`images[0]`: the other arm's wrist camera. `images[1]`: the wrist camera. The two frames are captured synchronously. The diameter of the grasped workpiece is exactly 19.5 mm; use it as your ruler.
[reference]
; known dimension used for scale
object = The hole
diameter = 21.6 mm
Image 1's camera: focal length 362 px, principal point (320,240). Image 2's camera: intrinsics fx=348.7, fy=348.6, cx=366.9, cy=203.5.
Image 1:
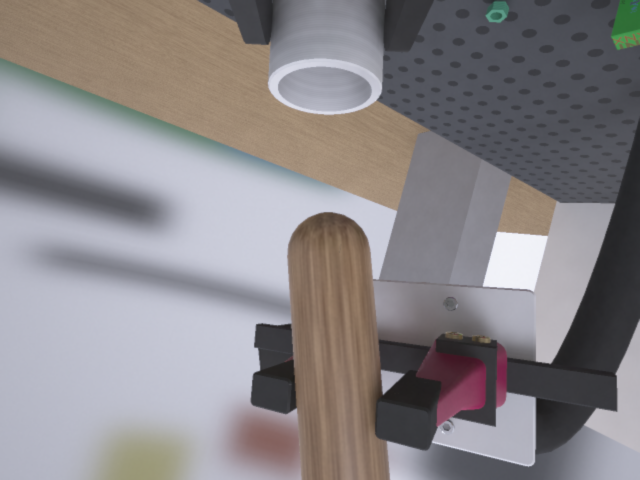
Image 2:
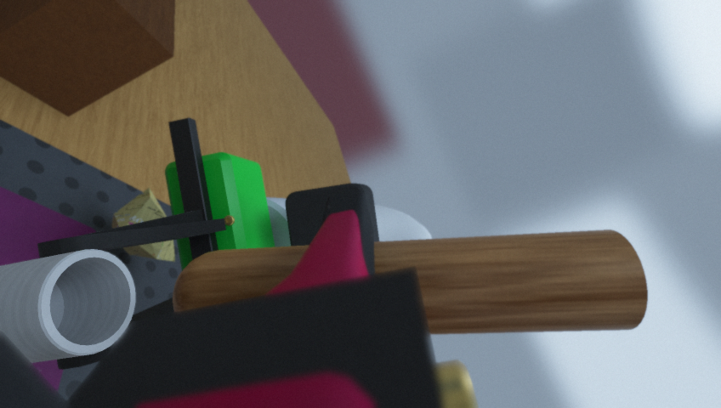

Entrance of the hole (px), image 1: (324,91)
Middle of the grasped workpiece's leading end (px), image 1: (325,213)
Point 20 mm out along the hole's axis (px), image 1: (320,177)
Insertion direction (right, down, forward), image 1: [0.05, -1.00, 0.06]
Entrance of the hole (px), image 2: (95,299)
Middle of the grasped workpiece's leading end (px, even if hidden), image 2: (182,294)
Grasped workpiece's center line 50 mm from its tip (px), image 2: (400,286)
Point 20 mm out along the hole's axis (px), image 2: (165,288)
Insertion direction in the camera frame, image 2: [-0.97, 0.18, 0.14]
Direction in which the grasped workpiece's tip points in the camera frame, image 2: [-0.99, 0.06, 0.11]
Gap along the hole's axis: 27 mm
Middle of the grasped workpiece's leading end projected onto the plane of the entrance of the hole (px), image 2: (80,311)
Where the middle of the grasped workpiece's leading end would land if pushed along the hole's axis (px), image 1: (331,100)
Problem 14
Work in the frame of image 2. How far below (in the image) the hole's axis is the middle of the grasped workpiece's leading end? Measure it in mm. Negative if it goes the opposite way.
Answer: 2
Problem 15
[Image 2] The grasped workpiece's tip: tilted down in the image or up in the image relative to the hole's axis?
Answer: Up
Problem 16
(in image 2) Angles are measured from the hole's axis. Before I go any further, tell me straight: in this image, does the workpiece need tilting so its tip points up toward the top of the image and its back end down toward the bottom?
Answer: No
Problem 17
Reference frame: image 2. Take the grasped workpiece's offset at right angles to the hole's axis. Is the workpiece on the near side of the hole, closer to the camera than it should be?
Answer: Yes
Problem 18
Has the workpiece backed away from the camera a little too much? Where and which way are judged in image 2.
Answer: No
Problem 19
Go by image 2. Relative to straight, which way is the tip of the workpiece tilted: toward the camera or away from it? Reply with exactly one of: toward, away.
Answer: toward
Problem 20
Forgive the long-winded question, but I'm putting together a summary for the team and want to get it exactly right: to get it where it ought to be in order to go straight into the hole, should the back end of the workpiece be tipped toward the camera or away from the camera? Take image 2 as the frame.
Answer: Toward
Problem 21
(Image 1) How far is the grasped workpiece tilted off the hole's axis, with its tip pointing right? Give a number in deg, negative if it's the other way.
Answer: -7
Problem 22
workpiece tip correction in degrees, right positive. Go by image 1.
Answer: 7
